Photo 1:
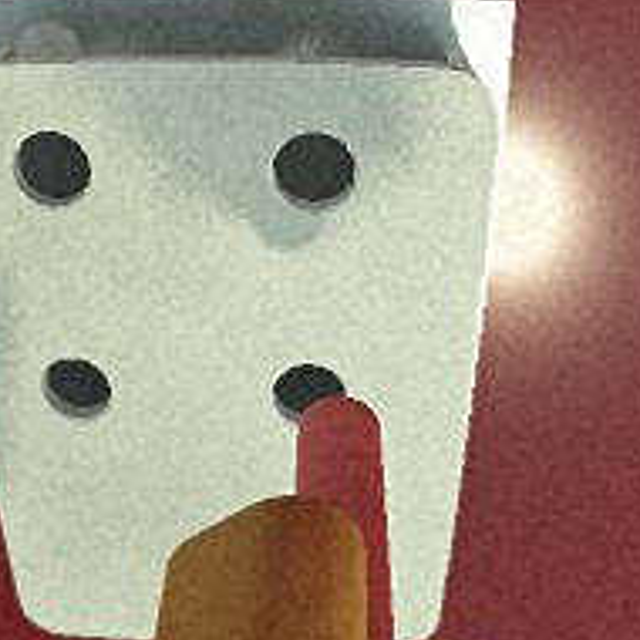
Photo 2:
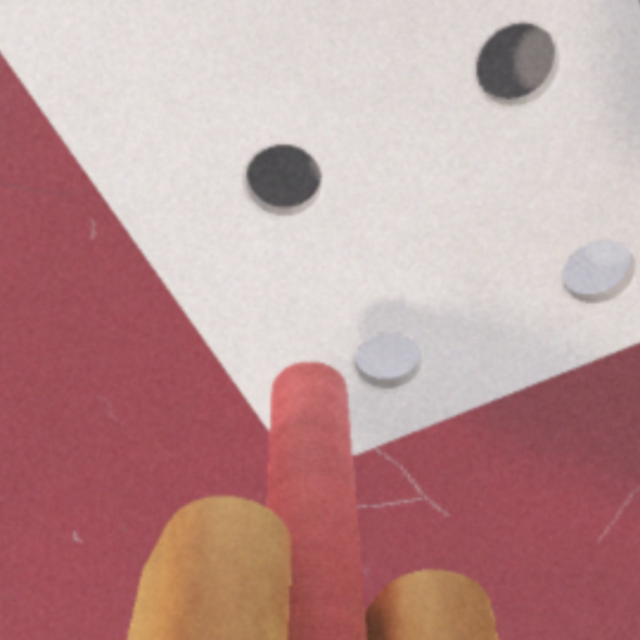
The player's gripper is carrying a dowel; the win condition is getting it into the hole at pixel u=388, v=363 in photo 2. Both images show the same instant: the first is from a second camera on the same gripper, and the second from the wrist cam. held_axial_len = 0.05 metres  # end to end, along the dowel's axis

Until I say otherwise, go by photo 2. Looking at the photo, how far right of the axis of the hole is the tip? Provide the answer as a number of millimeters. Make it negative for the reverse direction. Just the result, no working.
-11.1
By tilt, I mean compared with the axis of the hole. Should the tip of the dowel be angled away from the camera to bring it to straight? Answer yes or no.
yes
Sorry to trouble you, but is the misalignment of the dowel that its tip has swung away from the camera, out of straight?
No
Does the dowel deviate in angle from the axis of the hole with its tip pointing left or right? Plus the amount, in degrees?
left, 1°
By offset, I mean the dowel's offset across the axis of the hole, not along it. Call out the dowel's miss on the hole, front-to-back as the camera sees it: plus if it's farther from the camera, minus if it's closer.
-16.5 mm
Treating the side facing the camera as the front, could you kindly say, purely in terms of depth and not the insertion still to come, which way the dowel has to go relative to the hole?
Toward the back
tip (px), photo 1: (339, 431)
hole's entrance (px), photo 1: (313, 173)
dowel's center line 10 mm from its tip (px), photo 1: (339, 485)
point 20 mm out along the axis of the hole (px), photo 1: (310, 239)
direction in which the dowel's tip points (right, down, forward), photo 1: [0.00, -0.51, 0.86]
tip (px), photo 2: (309, 391)
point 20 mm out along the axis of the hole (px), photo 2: (399, 445)
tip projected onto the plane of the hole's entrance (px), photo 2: (309, 276)
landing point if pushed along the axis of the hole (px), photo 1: (338, 307)
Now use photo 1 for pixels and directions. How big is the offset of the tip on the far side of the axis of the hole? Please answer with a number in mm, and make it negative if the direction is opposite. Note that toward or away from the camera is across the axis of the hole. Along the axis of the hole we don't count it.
19.6
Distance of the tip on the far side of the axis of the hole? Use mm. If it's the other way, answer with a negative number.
19.6
